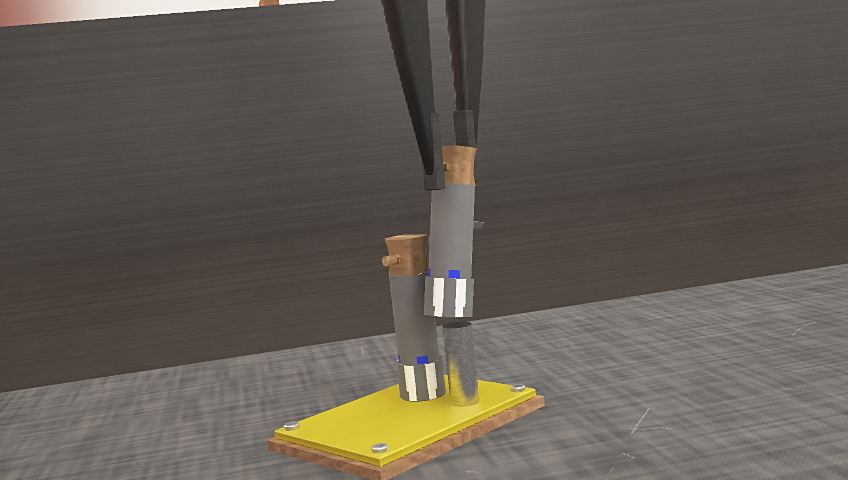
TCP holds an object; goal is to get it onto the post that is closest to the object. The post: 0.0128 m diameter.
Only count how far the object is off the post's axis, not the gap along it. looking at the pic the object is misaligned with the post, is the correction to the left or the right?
to the right
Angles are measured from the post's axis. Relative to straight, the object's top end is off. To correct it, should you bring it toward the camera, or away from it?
toward
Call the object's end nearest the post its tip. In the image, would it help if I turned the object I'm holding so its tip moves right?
Yes
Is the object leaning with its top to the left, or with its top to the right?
Top to the right
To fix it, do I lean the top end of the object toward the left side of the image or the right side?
Left side
